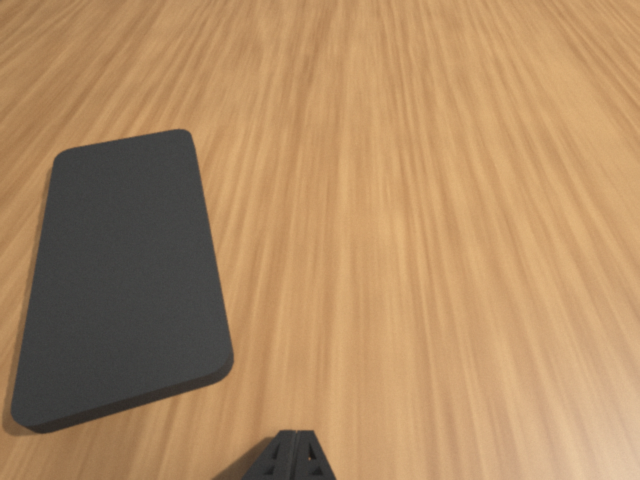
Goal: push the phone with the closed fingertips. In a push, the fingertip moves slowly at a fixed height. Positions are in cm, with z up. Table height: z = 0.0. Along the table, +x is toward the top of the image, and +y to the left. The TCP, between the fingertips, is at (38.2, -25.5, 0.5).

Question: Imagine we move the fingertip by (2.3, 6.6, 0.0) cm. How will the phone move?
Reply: It slides, and turns clockwise by about 10° (seen from above).

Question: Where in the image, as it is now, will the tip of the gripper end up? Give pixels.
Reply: (123, 369)

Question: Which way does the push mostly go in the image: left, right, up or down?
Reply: left

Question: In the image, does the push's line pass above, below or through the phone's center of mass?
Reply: Below it
